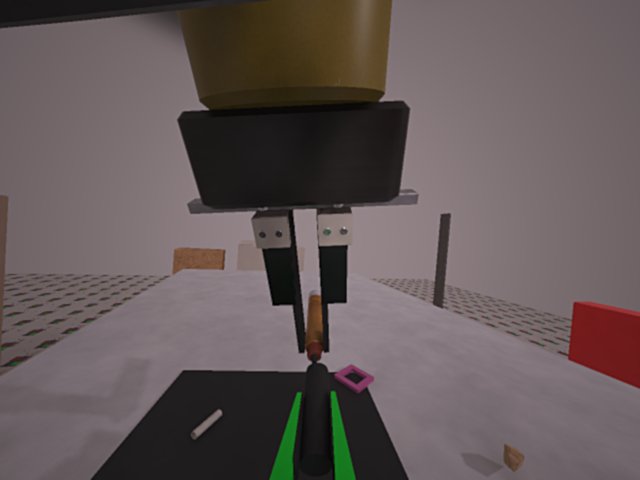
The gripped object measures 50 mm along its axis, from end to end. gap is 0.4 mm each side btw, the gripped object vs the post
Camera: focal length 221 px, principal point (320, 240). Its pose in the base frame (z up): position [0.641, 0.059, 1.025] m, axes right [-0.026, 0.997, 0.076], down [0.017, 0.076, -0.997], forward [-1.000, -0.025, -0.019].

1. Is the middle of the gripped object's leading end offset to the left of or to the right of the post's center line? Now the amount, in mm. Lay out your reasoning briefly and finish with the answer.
Leading end at (317, 370), post at (314, 362)
Gap along the axis ≈ 7.4 mm
Pushed straight on, it lands at (317, 361)
Its miss has a component of 3.1 px to the right
Scale that way ≈ 1.45 px/mm
Offset = 3.1 / 1.45 = 2.1 mm
Final answer: Right, 2.1 mm

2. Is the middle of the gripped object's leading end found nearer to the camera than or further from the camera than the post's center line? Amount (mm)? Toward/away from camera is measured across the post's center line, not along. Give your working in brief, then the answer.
Leading end at (317, 370), post at (314, 362)
Gap along the axis ≈ 7.4 mm
Pushed straight on, it lands at (317, 361)
Its miss has a component of 1.9 px nearer to the camera
Scale that way ≈ 1.07 px/mm
Offset = 1.9 / 1.07 = 1.8 mm
Final answer: Nearer, 1.8 mm

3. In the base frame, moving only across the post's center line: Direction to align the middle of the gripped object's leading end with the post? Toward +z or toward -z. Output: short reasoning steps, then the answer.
Move to the right ≈ -2.2 mm, along [-0.03, 1.00, 0.06]
Move further from the camera ≈ 1.7 mm, along [-0.34, 0.04, -0.94]
z: -2.2 × 0.06 + 1.7 × -0.94 = -1.7 mm
Final answer: -z

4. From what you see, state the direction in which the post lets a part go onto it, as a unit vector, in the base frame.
[-0.94, -0.05, 0.34]

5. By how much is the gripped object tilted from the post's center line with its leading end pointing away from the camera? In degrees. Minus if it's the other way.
5

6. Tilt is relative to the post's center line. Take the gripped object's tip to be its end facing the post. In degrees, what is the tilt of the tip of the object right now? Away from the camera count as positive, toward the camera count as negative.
+5°

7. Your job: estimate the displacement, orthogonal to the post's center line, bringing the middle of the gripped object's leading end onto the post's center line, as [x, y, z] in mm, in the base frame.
[-0.5, -2.1, -1.8]

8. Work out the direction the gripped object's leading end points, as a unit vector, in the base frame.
[-0.97, -0.04, 0.25]

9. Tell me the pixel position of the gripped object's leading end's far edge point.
(317, 379)

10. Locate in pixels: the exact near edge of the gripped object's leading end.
(317, 361)

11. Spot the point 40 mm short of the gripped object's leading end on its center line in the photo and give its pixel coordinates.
(316, 440)

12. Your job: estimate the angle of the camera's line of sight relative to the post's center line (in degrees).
50°

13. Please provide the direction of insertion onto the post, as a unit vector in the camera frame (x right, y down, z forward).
[0.00, -0.36, 0.93]

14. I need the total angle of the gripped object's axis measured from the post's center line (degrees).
5°
